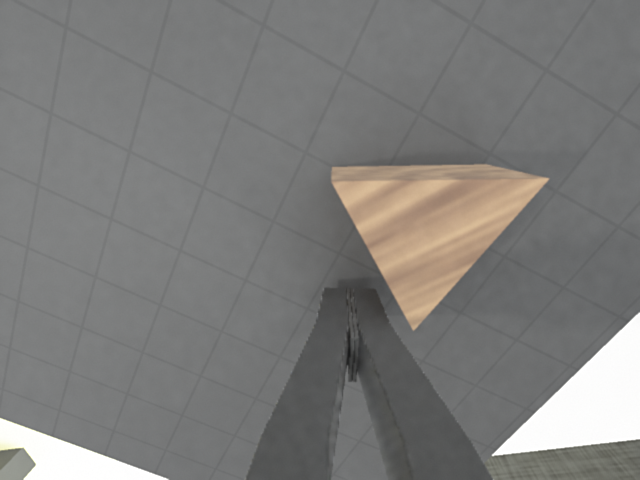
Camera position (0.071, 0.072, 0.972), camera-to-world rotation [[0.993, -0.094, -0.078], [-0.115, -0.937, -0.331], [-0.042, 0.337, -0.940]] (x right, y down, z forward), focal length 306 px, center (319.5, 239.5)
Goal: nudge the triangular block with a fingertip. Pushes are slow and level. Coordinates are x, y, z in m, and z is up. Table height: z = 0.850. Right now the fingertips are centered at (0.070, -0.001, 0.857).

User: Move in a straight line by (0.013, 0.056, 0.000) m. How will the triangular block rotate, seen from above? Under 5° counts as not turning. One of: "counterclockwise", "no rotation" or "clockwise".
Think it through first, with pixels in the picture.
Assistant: The push goes from (348, 306) to (371, 172).
In the picture, it goes mostly up.
The center of mass is at (414, 219). Projected to the push's height, it's at (406, 211).
The push's line passes left of the center of mass.
Pushing up, left of the center of mass, turns it clockwise.
Answer: clockwise
